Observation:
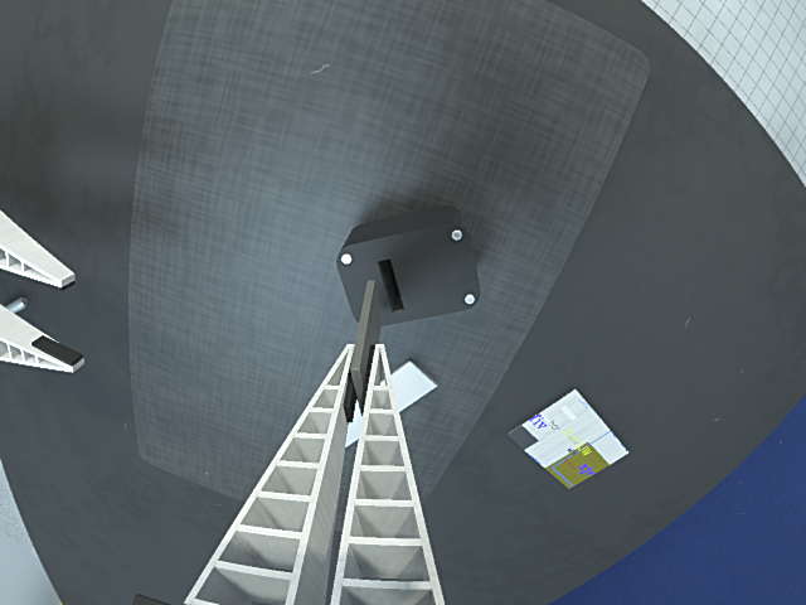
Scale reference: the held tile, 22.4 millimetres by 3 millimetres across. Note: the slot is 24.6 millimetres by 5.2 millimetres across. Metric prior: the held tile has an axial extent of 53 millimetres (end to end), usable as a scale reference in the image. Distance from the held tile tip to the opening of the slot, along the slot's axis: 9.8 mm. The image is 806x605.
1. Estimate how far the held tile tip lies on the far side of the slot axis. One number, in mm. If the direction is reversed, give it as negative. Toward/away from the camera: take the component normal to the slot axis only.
4.5

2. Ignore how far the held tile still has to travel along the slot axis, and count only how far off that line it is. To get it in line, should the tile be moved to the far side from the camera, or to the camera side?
To the camera side, 4.5 mm.

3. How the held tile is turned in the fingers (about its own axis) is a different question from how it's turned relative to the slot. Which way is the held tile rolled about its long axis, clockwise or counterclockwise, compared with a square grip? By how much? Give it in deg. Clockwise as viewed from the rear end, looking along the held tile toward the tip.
Counterclockwise, 2°

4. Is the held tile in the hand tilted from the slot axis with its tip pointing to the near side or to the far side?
Near side

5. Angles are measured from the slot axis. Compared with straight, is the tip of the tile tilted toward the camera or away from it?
The tip is tilted 7° toward the camera.

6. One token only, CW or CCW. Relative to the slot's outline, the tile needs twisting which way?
CCW

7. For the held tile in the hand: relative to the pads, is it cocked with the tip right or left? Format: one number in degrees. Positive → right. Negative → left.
0

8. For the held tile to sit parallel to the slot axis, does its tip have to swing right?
Yes

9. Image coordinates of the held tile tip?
[374, 302]

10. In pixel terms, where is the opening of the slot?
[391, 286]

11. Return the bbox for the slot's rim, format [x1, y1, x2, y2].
[378, 259, 403, 311]

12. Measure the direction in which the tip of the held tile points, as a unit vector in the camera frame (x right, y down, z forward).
[0.04, -0.56, 0.83]

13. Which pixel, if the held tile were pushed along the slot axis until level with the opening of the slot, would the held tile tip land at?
[377, 292]
